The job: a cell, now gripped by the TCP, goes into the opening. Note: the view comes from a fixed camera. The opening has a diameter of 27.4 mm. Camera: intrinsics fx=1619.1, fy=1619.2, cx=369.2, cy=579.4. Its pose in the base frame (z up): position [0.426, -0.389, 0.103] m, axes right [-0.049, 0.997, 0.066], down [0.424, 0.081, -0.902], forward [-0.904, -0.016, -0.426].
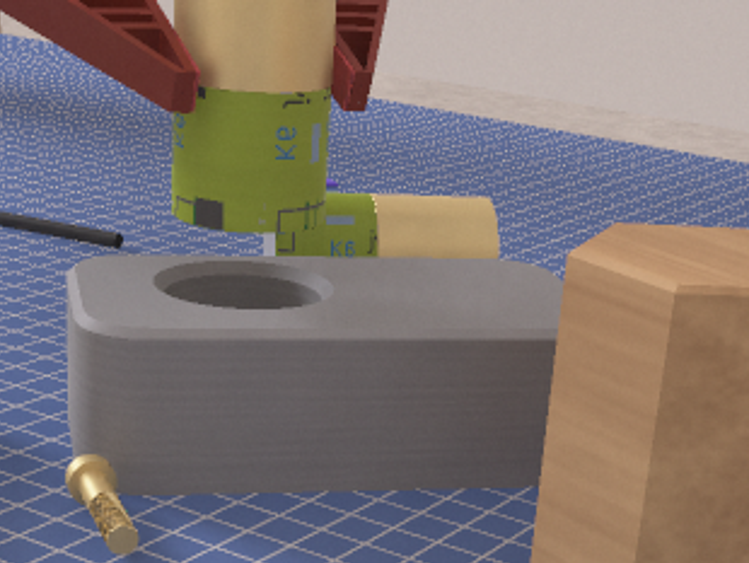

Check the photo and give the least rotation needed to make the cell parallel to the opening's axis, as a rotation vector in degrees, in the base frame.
[0, 0, 0]
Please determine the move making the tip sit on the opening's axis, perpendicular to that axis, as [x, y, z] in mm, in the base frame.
[-0.4, -0.4, 0.0]
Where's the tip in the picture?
(248, 216)
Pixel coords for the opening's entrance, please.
(243, 283)
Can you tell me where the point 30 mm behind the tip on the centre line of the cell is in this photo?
(254, 32)
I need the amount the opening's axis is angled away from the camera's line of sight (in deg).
75°
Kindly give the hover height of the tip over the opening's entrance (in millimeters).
12 mm
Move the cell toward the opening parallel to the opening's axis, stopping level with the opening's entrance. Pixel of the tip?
(245, 284)
